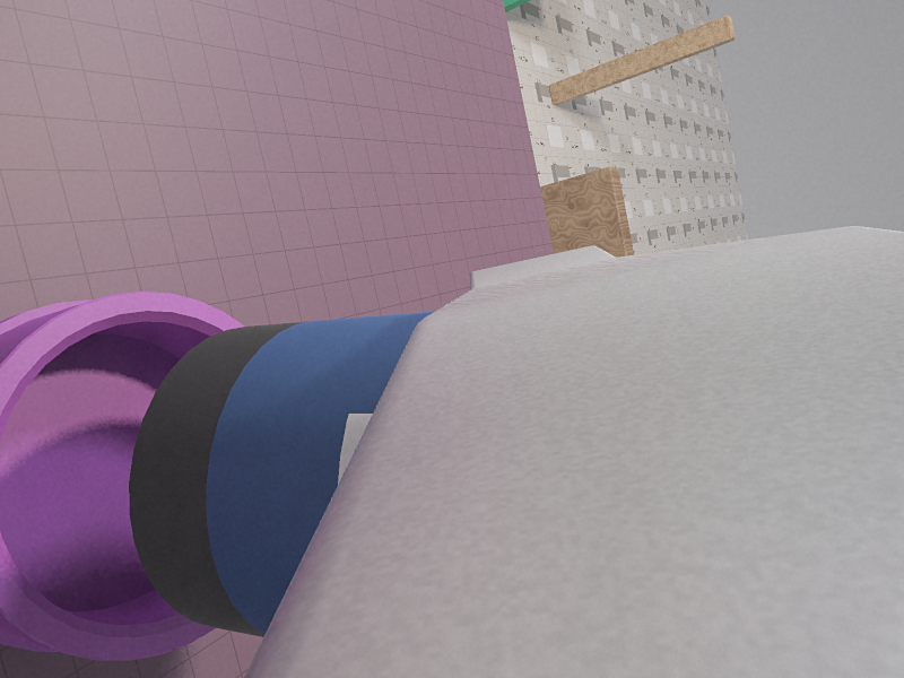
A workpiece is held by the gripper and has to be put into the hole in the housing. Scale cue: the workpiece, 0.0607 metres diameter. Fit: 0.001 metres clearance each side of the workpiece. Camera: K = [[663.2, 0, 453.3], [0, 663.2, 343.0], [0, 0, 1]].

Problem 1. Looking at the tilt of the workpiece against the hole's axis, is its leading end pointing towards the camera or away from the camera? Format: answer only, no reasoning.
towards

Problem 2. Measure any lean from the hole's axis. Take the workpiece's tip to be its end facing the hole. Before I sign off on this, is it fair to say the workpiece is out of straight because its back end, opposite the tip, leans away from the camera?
Yes

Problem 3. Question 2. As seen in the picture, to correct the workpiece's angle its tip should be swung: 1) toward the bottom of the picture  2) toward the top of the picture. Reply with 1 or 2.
1

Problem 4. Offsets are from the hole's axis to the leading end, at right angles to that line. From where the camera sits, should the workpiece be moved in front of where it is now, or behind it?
in front

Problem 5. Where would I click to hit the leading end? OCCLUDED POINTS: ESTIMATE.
(250, 470)

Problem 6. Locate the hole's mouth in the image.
(167, 466)

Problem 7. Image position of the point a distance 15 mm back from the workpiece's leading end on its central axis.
(306, 473)

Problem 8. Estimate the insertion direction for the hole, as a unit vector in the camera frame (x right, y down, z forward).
[-0.80, 0.12, 0.59]

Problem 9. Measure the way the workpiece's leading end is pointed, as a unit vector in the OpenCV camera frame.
[-0.89, 0.05, 0.45]

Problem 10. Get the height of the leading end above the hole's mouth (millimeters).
14 mm

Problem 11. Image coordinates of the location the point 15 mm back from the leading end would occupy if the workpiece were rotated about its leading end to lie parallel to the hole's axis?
(297, 470)

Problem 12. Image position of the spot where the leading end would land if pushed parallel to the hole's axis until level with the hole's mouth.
(210, 471)

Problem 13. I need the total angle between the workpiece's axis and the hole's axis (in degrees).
11 degrees
